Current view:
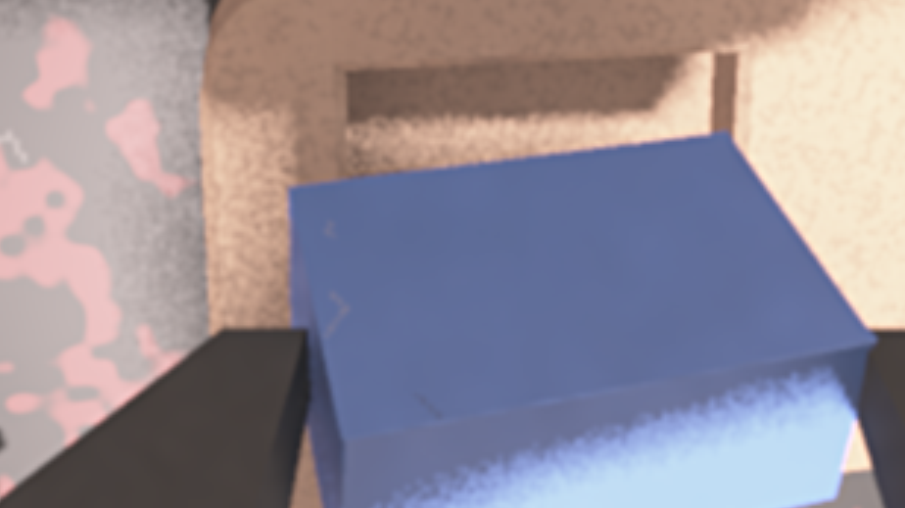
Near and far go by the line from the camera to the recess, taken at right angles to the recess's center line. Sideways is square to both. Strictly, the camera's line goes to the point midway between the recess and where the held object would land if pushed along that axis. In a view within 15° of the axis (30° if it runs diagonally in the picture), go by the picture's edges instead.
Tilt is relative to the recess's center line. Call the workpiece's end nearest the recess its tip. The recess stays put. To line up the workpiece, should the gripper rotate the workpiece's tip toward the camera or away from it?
Rotate the tip 15.9° away from the camera.

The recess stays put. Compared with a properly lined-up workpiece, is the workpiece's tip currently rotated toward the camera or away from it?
The tip is rotated 15.9° toward the camera.

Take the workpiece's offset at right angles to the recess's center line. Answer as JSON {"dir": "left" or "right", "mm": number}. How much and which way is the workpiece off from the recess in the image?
{"dir": "left", "mm": 6.1}

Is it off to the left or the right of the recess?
left
